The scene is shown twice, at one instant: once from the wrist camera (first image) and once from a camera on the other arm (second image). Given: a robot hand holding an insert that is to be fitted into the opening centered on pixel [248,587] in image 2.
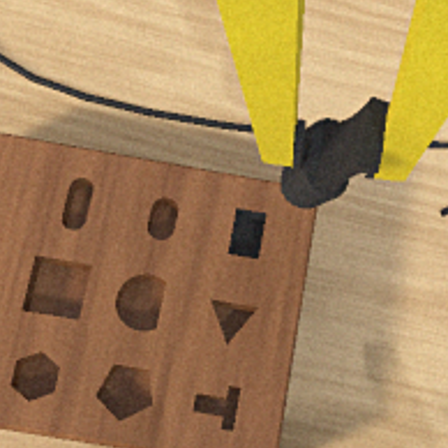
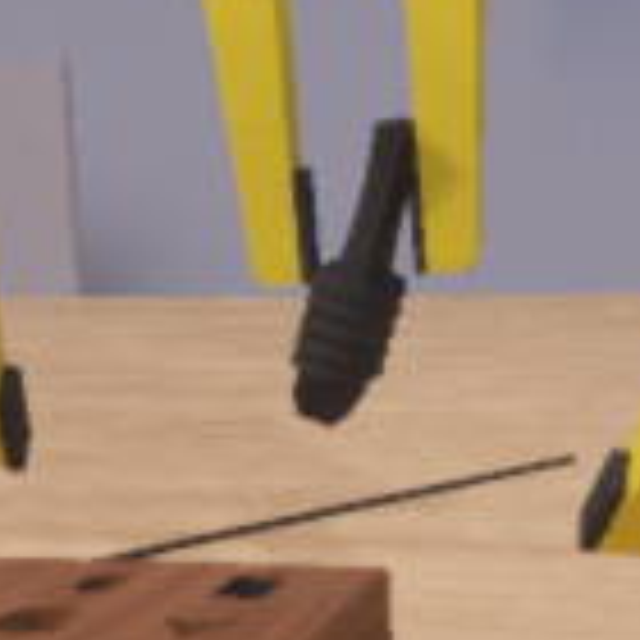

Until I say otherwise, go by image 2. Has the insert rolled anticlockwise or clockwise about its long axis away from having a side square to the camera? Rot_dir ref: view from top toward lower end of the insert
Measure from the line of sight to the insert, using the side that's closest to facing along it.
Clockwise

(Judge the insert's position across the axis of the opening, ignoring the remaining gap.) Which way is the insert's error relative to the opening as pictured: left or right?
Right

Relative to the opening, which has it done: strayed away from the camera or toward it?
away

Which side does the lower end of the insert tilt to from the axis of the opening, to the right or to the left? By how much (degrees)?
17° left

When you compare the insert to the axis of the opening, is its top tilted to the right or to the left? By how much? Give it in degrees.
17° right

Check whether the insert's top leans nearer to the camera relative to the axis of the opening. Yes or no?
Yes

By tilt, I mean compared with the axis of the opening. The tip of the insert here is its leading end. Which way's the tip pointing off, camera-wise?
Away from the camera.

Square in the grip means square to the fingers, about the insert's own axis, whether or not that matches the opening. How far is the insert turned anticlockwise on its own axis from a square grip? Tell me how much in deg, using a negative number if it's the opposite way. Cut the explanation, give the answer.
-4

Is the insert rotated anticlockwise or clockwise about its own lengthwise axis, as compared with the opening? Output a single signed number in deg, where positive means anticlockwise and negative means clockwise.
-2
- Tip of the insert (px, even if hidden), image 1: (294, 176)
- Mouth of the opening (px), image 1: (247, 233)
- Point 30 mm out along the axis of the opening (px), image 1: (251, 196)
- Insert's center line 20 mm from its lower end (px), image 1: (331, 157)
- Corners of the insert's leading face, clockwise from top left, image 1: (288, 156), (308, 162), (301, 196), (280, 189)
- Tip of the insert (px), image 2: (322, 416)
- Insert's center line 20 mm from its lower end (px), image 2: (362, 274)
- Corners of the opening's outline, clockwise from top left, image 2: (207, 596), (234, 576), (288, 578), (262, 598)
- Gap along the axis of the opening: 21.8 mm
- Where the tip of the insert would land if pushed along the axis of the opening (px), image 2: (327, 573)
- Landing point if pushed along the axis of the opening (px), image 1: (287, 204)
